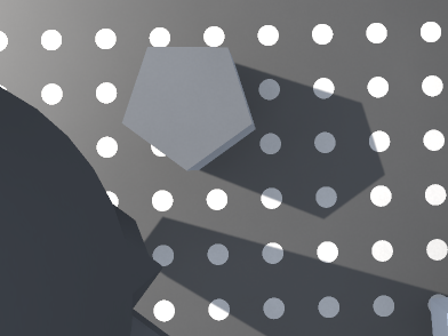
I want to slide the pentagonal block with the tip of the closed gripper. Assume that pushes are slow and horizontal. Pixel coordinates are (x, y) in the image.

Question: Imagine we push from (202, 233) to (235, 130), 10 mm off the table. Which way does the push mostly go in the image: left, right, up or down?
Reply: up

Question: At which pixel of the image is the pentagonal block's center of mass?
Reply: (193, 106)

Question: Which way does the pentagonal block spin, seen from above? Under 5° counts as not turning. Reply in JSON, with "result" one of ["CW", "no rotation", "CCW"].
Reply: {"result": "CCW"}
